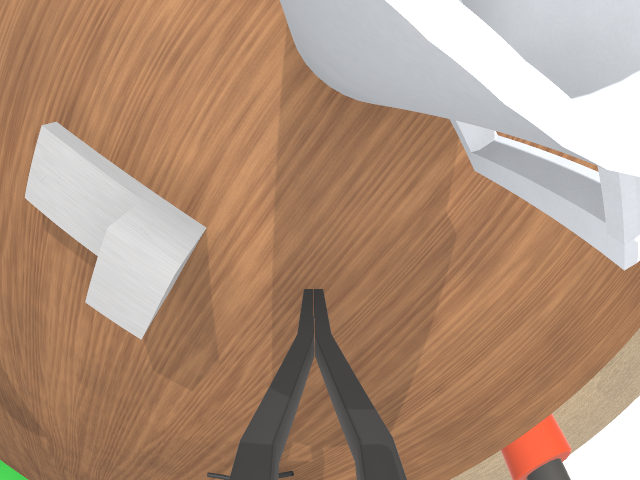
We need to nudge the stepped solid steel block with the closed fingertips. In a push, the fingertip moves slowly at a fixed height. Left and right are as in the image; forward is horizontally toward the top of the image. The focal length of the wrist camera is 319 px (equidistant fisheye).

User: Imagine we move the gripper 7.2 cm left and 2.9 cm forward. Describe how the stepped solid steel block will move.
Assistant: It slides along with almost no turn.
